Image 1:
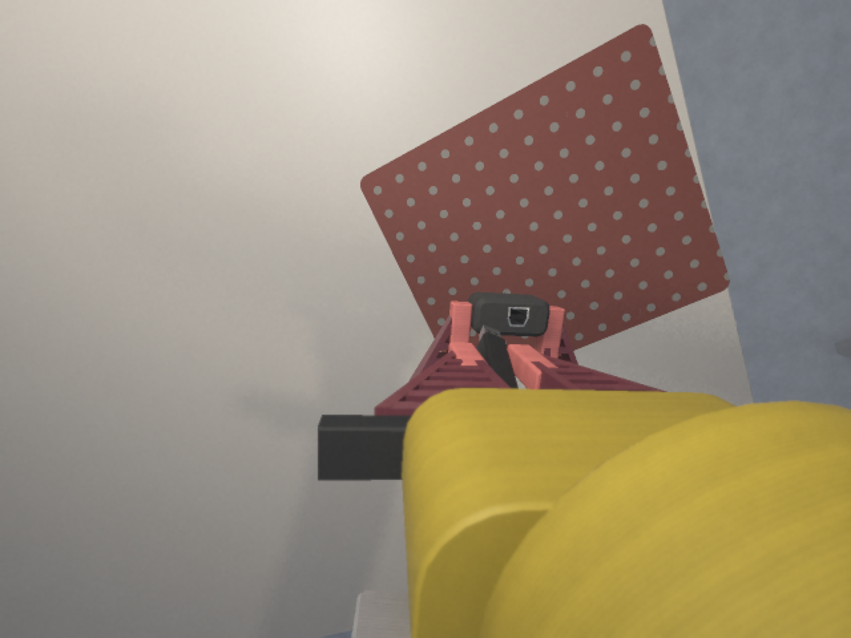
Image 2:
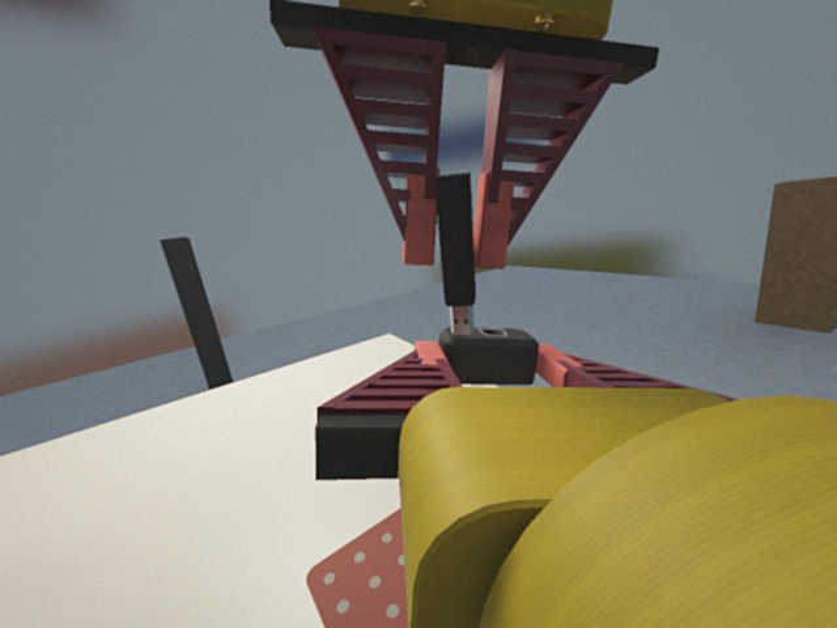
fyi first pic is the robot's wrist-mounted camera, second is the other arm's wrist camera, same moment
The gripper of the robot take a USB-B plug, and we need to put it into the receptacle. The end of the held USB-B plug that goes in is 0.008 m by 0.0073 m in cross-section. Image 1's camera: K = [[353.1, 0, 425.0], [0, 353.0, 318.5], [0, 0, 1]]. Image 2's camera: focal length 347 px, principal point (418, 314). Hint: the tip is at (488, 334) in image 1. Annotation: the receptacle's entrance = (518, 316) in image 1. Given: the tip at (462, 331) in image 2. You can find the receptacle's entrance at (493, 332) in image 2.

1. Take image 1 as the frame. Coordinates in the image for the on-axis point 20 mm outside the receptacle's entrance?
(534, 327)
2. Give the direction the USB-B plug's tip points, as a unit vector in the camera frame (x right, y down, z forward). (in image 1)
[0.09, -0.37, 0.93]
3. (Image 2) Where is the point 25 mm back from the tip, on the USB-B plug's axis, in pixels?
(458, 264)
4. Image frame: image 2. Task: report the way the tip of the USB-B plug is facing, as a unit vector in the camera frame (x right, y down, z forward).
[0.11, 0.91, 0.40]
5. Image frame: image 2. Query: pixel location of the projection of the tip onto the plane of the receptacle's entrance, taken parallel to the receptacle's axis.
(462, 338)
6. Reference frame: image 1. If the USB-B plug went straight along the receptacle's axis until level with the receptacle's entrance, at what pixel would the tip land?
(486, 332)
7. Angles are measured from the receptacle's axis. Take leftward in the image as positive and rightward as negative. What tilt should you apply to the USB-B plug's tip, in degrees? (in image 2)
7°
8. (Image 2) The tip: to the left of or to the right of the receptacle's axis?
Left
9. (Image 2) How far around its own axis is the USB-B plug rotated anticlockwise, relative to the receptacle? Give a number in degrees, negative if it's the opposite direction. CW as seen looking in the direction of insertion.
-18
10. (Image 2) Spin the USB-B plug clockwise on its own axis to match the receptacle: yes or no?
No
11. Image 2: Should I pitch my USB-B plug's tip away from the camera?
No.
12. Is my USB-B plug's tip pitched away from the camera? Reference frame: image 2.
Yes.
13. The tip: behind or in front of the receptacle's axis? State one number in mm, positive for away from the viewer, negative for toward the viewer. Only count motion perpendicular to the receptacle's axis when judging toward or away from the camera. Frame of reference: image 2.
-12.2
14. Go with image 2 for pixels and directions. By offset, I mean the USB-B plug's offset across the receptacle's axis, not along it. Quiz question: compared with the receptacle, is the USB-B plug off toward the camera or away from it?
Toward it
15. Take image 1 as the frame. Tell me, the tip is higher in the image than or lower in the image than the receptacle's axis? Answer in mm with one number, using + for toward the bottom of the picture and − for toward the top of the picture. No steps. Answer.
7.3
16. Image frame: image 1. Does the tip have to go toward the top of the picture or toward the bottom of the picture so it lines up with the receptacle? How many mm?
7.3 mm up
